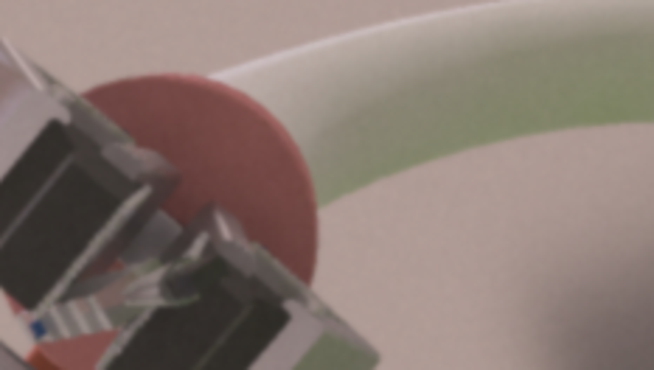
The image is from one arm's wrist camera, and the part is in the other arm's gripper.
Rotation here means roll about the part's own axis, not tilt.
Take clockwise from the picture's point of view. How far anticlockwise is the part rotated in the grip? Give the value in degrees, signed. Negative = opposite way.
-18.2
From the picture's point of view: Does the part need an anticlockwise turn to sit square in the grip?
yes
